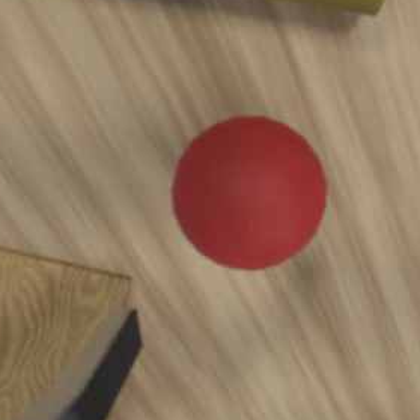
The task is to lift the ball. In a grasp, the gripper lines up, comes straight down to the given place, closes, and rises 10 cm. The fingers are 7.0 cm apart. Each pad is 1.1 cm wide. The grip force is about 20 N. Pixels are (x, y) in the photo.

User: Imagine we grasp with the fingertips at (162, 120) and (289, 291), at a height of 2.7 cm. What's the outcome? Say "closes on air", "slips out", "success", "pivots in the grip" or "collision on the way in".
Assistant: success
